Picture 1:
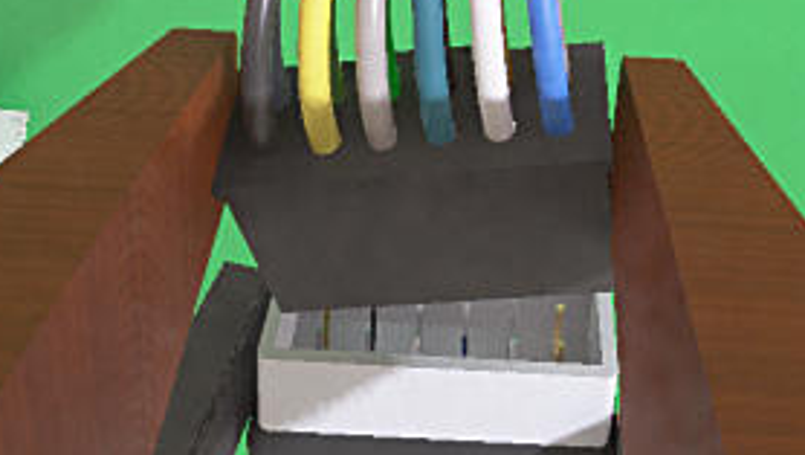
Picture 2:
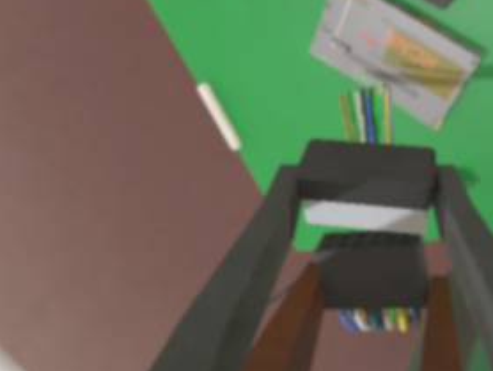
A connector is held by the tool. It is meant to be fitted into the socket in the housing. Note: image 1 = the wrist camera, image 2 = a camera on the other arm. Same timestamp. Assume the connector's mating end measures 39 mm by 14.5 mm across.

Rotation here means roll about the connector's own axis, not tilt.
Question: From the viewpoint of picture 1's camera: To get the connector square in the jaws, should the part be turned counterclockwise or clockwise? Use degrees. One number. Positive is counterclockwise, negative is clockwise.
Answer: -2
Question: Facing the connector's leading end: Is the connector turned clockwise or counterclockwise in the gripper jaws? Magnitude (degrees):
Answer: Clockwise, 2°
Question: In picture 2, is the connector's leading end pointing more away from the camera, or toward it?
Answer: Toward
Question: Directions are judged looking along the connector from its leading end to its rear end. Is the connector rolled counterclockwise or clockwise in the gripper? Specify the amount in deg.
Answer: Clockwise, 2°
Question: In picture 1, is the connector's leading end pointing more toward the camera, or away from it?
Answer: Away
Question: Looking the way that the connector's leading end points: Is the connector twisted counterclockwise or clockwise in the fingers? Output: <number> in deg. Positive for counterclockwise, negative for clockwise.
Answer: 2
